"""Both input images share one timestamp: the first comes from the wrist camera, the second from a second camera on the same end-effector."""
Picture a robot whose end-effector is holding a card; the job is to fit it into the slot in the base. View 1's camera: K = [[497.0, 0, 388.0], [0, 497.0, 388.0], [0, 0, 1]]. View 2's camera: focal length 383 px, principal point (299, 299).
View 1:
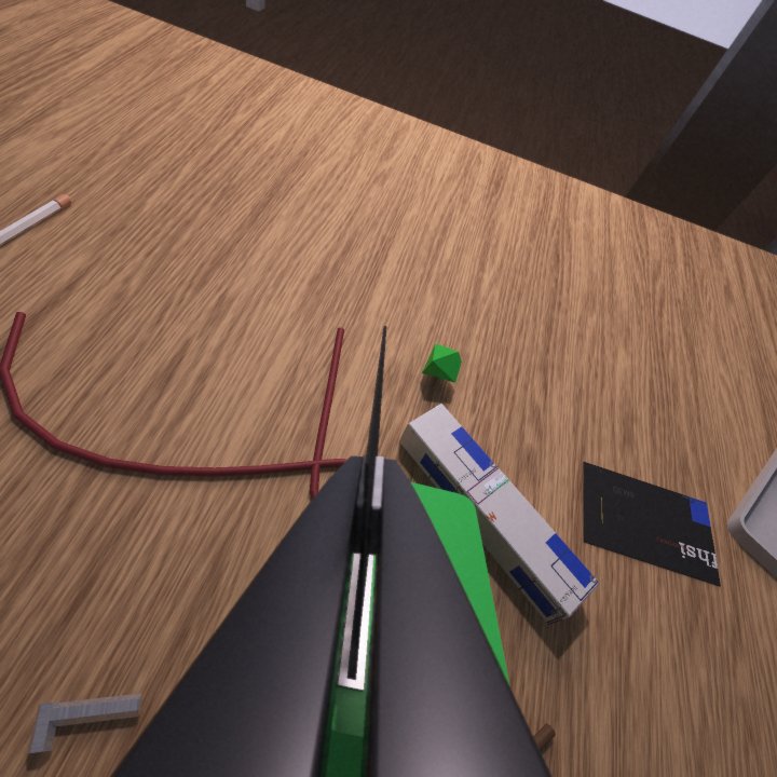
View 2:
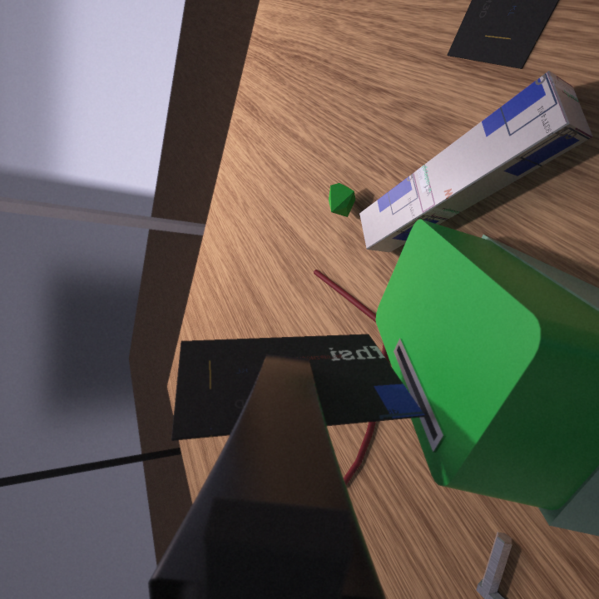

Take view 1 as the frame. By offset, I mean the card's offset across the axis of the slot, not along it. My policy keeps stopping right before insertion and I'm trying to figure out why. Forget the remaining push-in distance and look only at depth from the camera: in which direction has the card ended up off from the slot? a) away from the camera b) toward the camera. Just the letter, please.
a
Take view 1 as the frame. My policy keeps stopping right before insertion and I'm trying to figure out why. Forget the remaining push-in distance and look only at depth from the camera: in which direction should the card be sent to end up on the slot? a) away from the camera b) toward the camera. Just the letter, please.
b
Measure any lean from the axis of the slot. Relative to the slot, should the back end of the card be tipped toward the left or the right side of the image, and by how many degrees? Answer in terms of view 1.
Toward the right side, 8 degrees
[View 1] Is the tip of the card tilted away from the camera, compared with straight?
Yes
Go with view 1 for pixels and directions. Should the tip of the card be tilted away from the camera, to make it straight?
No
